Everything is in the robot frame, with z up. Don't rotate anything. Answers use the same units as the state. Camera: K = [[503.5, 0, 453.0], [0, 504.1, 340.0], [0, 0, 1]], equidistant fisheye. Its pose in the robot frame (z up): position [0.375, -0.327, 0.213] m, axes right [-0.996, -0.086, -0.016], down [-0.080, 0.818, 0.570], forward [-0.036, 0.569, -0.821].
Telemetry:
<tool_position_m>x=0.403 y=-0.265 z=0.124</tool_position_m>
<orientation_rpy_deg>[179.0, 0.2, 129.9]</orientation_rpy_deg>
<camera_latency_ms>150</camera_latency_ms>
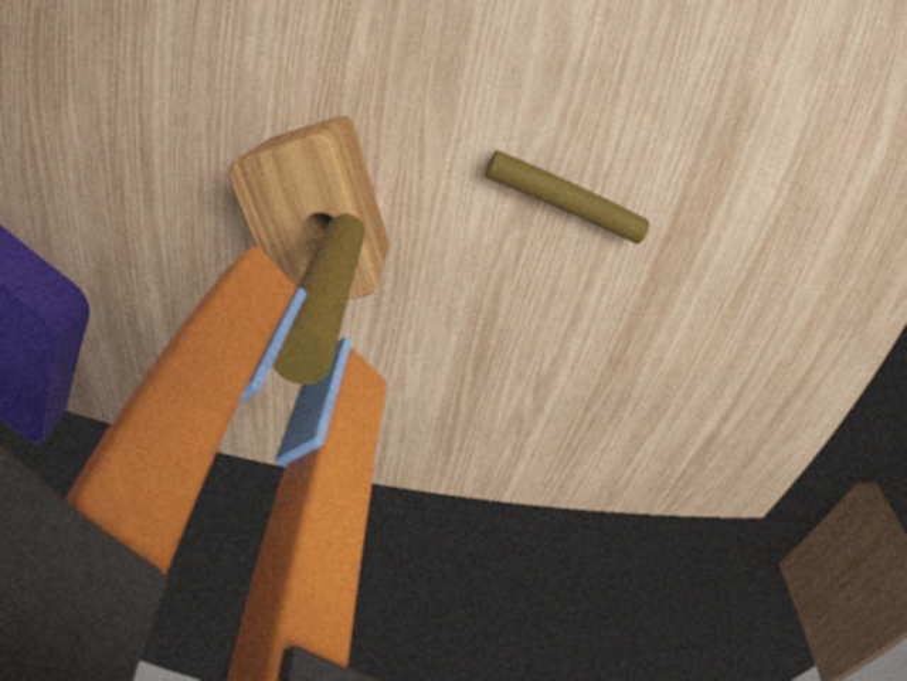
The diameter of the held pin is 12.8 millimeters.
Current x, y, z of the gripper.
x=0.403 y=-0.265 z=0.124

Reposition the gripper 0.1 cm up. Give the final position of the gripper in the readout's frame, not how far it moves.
x=0.403 y=-0.265 z=0.125

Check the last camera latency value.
150 ms

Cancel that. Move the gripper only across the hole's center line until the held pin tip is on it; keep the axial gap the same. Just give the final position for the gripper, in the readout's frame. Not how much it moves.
x=0.418 y=-0.256 z=0.124
